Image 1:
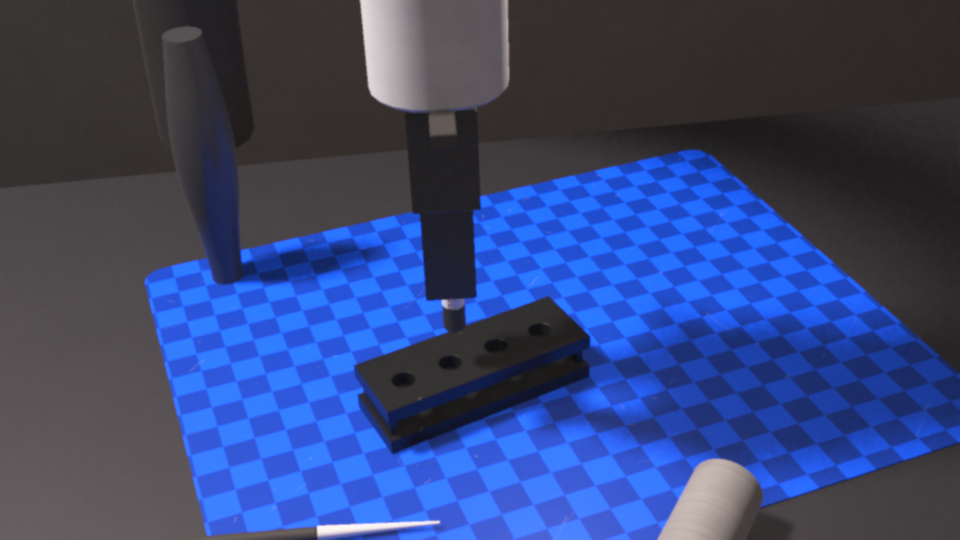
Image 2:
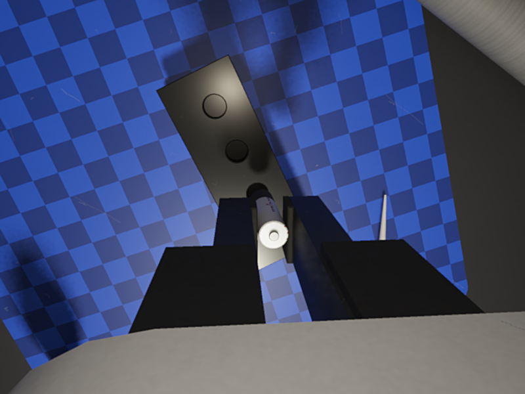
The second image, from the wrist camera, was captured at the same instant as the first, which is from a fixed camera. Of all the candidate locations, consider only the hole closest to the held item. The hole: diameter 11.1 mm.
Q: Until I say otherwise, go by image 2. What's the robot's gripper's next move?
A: Shift the held item 1.1 mm to the left and 2.7 mm further from the camera. Then guide it straight in.
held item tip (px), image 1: [454, 325]
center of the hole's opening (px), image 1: [450, 362]
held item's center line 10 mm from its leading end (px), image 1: [453, 308]
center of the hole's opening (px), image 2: [257, 193]
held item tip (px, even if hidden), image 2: [261, 199]
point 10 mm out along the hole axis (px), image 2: [258, 199]
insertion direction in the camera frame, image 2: [-0.08, -0.28, 0.96]
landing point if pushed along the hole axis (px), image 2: [258, 188]
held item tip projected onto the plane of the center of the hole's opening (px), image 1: [456, 362]
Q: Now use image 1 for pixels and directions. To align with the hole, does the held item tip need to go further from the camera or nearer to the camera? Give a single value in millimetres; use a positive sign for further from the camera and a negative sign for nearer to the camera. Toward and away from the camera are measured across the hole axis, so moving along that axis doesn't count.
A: +0.4
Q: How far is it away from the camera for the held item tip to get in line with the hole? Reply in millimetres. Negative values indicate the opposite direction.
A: +0.4
